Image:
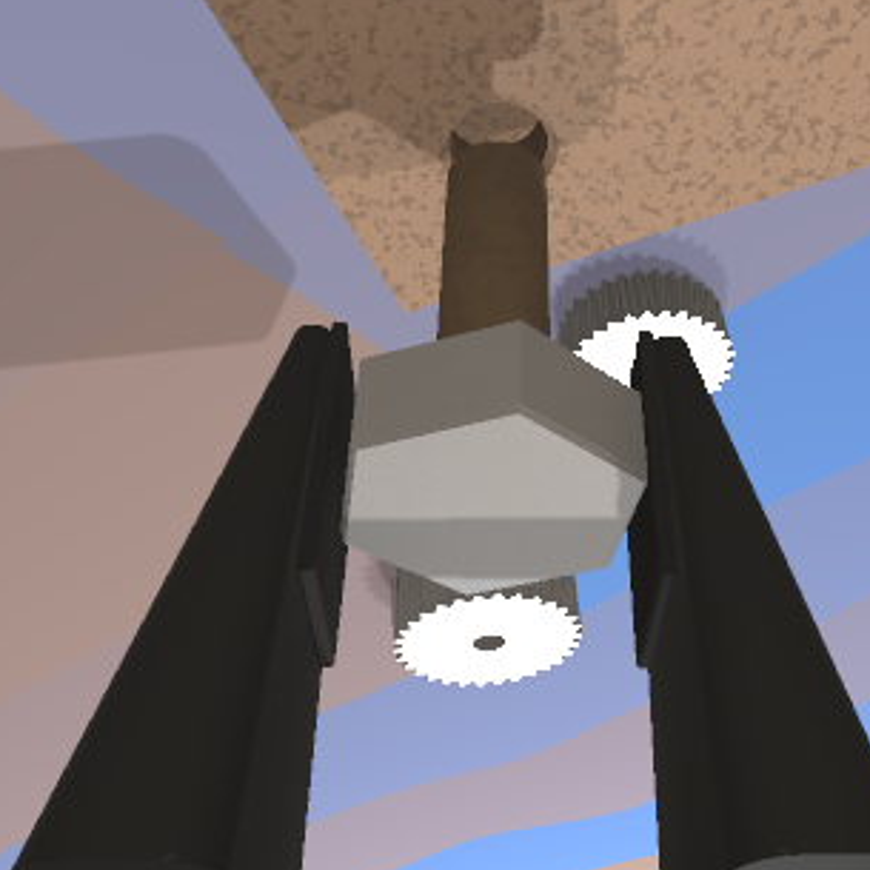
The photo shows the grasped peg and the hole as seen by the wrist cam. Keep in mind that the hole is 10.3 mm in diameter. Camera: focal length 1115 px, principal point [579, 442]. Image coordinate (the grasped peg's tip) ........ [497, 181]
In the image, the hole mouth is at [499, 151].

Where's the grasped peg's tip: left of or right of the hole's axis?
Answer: Left

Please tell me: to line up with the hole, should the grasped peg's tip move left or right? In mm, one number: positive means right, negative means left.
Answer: +1

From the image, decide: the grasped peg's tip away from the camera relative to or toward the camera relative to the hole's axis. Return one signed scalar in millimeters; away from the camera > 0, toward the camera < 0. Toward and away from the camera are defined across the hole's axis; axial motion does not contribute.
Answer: 0

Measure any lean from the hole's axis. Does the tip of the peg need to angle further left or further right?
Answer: Further left

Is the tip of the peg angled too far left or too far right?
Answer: Too far right

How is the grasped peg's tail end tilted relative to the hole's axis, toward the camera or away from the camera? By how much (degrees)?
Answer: 1° toward

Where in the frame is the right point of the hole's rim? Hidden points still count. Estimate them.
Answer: [548, 145]

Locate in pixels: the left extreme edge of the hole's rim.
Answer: [449, 156]

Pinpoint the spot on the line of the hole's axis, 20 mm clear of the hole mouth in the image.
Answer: [516, 286]

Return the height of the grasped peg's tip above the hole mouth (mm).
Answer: 5

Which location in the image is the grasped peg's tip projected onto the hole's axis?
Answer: [503, 184]

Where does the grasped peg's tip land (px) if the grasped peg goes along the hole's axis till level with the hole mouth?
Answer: [492, 148]
